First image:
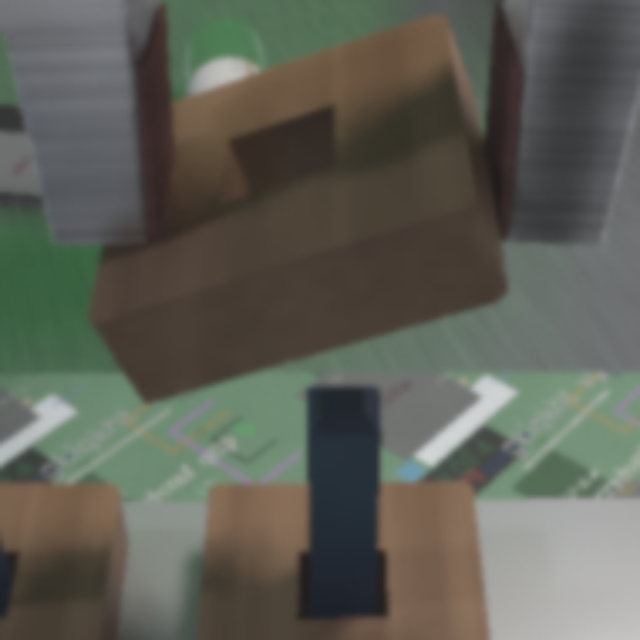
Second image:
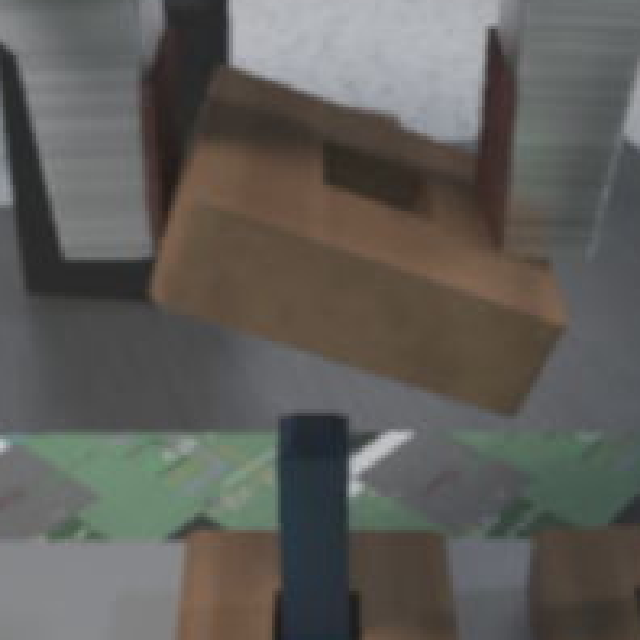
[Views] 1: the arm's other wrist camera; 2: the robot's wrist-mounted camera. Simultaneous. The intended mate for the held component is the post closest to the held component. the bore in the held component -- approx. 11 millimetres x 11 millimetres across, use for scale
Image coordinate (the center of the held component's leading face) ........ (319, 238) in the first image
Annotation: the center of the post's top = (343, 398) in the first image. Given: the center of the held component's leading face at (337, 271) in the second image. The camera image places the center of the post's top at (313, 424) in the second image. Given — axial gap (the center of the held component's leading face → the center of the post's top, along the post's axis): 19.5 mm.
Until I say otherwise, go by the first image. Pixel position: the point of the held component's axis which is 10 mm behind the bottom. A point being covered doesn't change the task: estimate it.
(280, 156)
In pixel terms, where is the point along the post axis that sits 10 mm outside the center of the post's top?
(344, 323)
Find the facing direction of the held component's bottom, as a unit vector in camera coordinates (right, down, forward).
[0.31, 0.64, 0.70]
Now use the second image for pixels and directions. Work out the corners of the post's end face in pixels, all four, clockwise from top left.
(294, 412), (332, 412), (333, 436), (293, 436)
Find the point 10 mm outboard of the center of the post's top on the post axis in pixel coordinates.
(312, 345)
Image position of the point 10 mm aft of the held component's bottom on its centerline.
(376, 183)
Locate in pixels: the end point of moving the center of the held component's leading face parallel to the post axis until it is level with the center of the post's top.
(336, 431)
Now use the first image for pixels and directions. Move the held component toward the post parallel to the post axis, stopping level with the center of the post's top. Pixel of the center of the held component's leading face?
(319, 390)
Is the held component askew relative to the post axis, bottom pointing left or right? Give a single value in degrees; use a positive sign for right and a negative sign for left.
21
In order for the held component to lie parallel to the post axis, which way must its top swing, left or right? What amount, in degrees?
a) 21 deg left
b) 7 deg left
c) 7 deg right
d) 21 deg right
d
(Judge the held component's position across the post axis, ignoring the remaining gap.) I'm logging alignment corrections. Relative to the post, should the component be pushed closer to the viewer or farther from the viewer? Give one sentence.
It should be pushed closer to the viewer.
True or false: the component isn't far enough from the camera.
False
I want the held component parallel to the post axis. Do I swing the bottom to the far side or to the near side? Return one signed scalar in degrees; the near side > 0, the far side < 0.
2
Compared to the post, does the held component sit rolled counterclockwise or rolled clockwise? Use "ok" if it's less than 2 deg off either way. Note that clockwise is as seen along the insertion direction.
ok
